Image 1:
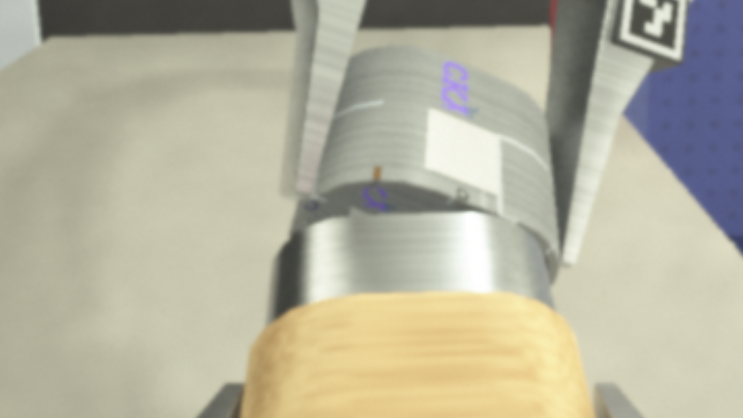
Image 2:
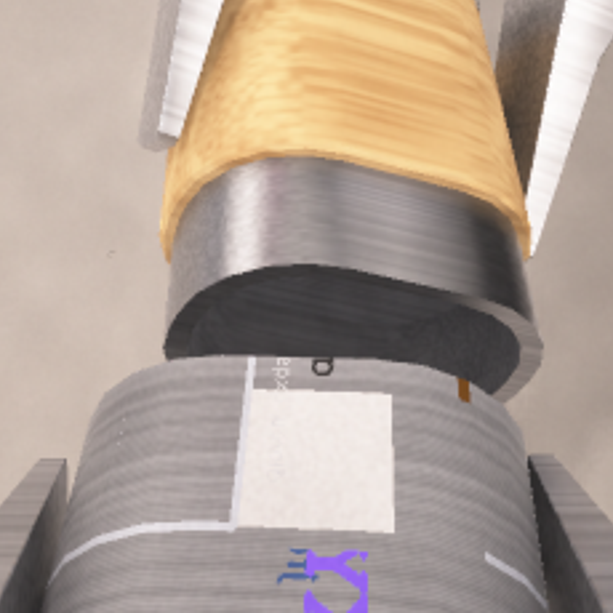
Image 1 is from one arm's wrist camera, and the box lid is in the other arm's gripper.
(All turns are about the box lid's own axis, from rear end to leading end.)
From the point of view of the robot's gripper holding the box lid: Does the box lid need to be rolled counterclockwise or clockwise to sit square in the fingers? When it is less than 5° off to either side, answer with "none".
none
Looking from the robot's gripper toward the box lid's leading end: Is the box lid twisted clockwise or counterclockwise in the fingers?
counterclockwise
